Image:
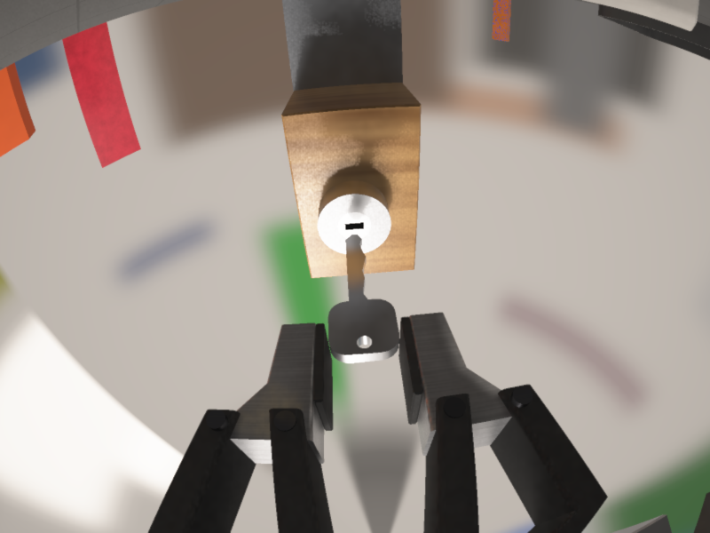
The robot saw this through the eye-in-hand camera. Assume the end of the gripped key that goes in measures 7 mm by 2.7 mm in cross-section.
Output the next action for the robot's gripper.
It's lined up and straight, so guide it straight in.
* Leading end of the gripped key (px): [354, 236]
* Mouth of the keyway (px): [354, 226]
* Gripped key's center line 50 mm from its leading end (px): [364, 348]
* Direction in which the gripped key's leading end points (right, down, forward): [-0.06, -0.65, 0.75]
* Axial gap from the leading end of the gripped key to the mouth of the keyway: 7.1 mm
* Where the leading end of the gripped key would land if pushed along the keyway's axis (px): [353, 226]
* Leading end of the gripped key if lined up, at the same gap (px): [355, 237]
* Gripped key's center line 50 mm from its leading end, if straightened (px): [363, 348]
